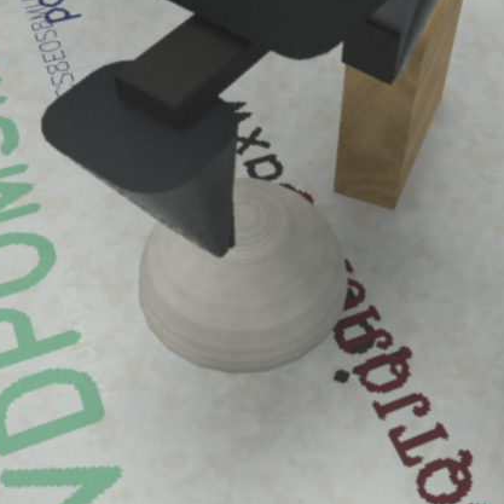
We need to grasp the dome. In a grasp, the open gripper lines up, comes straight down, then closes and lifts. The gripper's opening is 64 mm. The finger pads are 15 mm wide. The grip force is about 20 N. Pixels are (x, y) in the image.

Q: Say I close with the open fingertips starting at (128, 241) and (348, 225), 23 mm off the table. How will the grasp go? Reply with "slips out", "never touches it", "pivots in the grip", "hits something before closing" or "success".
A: slips out
